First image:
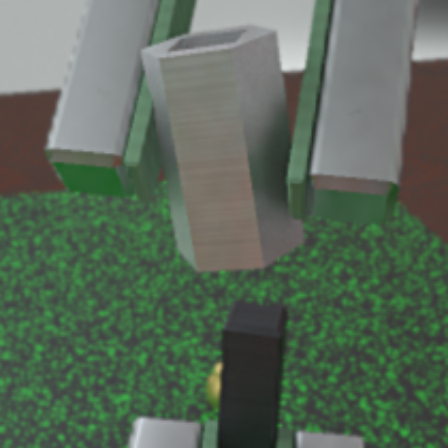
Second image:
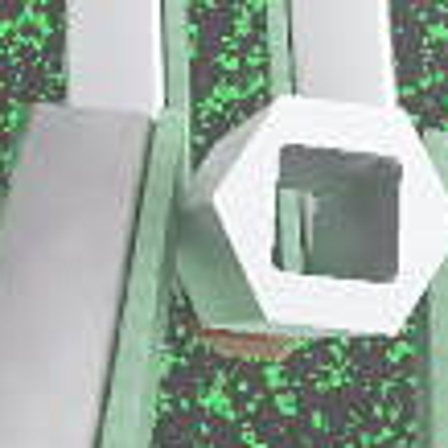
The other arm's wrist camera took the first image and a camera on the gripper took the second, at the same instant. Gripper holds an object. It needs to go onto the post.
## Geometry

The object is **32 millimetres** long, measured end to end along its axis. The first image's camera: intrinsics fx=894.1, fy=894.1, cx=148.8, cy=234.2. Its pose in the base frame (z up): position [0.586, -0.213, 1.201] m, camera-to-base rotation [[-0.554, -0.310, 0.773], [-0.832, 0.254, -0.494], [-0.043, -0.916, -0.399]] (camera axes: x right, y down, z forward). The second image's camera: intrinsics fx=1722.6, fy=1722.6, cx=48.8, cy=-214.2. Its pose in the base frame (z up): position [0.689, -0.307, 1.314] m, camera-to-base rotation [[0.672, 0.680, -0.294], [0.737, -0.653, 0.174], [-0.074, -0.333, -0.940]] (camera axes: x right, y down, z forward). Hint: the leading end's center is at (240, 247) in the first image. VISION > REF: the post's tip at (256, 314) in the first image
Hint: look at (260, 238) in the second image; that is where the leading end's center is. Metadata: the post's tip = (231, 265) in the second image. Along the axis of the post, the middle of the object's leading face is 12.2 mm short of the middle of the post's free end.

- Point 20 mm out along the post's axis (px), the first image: (264, 198)
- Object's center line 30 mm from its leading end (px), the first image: (209, 54)
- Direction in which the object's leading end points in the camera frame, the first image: [0.18, 0.92, 0.35]
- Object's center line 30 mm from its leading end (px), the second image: (331, 214)
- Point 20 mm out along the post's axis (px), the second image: (225, 249)
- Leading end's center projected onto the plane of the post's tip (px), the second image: (262, 248)
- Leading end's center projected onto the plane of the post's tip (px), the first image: (236, 317)
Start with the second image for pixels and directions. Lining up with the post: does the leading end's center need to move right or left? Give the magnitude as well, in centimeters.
Left, 0.31 cm
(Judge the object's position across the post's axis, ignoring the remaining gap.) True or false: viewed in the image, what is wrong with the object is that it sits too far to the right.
True
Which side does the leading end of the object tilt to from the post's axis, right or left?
Left
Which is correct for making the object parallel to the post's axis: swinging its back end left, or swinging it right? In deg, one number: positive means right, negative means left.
-11.5
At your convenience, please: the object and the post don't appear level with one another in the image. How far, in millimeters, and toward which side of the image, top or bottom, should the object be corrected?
Toward the bottom, 1.6 mm
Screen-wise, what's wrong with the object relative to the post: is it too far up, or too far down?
It's too far up on the screen.
